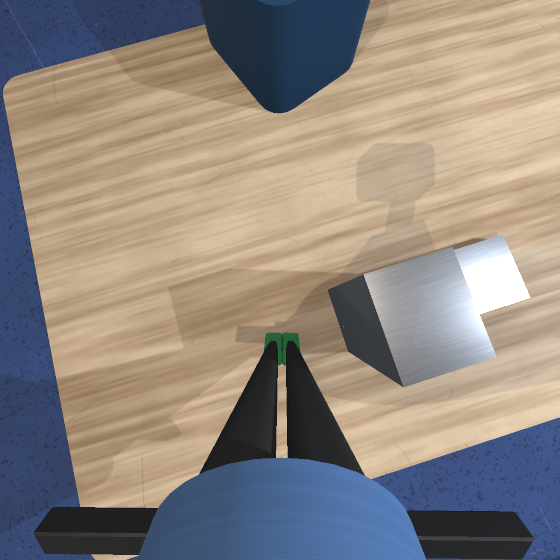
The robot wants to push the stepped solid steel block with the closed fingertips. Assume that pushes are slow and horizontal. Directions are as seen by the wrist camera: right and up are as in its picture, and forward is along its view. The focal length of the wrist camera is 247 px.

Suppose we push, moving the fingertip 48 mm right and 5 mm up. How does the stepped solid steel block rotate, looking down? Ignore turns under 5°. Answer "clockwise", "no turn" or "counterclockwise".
counterclockwise

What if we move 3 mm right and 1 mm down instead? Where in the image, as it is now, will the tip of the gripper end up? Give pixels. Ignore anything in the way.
(287, 341)

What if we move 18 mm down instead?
(281, 368)
